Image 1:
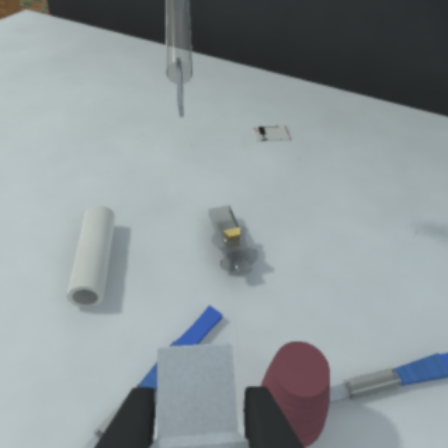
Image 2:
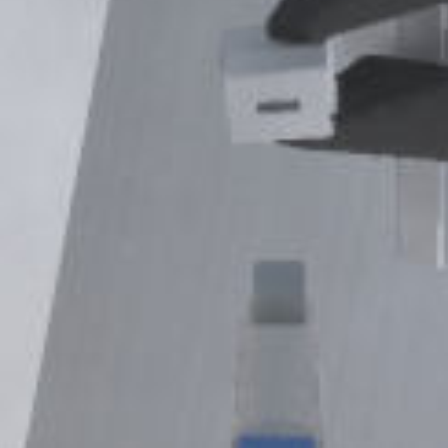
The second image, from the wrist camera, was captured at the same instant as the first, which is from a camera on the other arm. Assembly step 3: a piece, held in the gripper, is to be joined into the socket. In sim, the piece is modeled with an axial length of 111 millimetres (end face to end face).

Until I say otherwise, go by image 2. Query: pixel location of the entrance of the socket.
(278, 106)
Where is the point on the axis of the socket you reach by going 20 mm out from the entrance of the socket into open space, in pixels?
(277, 145)
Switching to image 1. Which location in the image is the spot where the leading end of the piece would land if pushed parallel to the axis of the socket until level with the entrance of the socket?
(187, 350)
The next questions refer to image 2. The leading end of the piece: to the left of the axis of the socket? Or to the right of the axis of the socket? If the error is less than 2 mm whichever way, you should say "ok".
ok
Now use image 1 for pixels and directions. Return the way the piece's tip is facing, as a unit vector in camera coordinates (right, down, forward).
[0.07, 0.87, -0.50]
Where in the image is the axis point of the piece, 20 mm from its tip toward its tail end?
(179, 58)
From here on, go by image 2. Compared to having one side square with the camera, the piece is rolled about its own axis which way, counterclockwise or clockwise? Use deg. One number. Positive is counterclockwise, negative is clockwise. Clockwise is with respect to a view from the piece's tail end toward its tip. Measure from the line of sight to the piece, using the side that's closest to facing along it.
0
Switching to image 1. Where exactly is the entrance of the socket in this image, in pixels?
(193, 350)
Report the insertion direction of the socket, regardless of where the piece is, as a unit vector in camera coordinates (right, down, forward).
[0.07, 0.87, -0.50]
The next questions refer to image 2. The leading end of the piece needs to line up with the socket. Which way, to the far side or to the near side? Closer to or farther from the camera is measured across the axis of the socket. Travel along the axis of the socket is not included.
near side
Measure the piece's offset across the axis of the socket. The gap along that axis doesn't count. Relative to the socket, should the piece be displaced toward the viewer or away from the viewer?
Toward the viewer
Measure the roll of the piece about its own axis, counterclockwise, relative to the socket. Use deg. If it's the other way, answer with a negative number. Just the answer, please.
-5
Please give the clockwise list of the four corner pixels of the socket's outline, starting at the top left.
(256, 103), (298, 100), (299, 110), (257, 113)
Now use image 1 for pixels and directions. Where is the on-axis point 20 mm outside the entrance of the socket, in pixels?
(190, 260)
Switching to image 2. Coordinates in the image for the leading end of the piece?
(279, 263)
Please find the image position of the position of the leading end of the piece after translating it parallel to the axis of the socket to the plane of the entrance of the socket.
(281, 112)
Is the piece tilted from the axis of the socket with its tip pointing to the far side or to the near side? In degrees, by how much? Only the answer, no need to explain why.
0°
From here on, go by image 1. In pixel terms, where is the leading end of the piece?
(180, 111)
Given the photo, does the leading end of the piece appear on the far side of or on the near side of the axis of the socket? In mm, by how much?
0.6 mm to the near side
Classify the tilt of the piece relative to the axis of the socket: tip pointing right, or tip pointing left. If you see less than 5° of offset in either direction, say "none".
none
